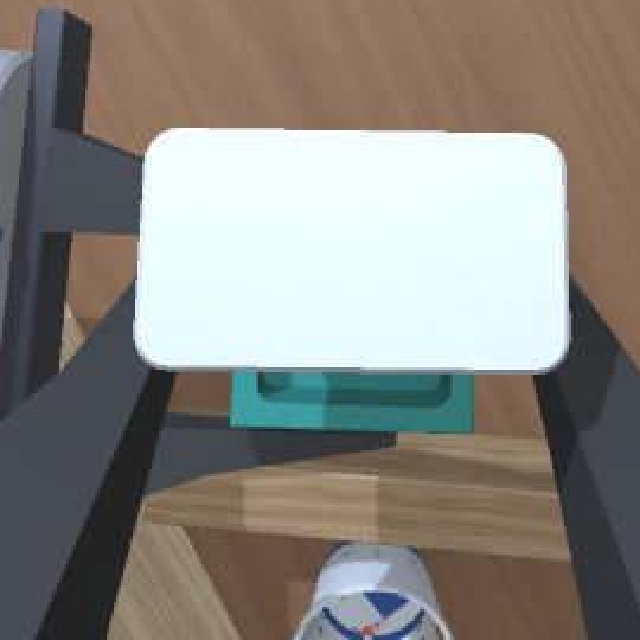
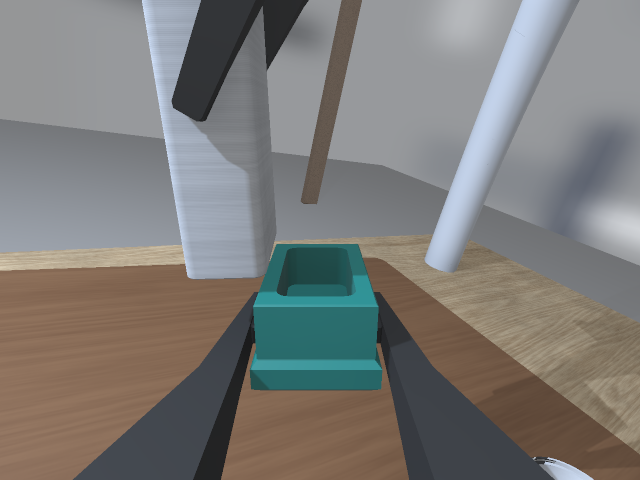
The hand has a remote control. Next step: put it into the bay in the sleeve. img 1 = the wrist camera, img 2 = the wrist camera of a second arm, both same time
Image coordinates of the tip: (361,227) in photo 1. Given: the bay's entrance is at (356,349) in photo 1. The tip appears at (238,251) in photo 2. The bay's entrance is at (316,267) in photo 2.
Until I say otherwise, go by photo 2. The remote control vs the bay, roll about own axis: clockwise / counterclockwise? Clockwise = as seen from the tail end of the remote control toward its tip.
Counterclockwise
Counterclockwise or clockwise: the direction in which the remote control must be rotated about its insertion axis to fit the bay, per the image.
clockwise
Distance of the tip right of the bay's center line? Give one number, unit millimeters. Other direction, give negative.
-21.8
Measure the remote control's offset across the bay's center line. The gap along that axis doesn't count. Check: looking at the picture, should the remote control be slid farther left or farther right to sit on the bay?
Farther right
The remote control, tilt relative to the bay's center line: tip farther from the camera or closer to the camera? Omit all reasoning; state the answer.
Farther
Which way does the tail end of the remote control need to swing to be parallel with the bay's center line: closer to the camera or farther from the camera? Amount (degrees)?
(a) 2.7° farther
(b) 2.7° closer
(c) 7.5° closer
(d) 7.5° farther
a
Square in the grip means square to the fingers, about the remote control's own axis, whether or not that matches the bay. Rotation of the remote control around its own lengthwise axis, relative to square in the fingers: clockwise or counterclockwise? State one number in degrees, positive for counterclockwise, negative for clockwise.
0.0
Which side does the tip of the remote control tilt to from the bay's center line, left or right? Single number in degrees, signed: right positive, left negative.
1.2
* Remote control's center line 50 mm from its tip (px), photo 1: (358,235)
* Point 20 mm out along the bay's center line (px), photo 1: (360,371)
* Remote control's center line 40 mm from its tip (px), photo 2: (222,98)
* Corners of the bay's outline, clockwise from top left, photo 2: (287,247), (346,247), (357,296), (274,296)
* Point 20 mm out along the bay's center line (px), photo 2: (316,199)
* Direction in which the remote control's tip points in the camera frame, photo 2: [0.01, 0.93, 0.36]
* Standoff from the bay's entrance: 5.1 mm
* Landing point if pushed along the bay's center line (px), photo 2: (239,268)
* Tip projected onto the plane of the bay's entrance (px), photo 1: (359,226)
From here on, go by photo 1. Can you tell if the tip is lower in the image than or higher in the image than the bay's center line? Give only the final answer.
Higher
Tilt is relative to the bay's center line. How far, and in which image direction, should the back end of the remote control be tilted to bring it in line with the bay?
2.7° to the right
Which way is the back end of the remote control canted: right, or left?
It's canted left.
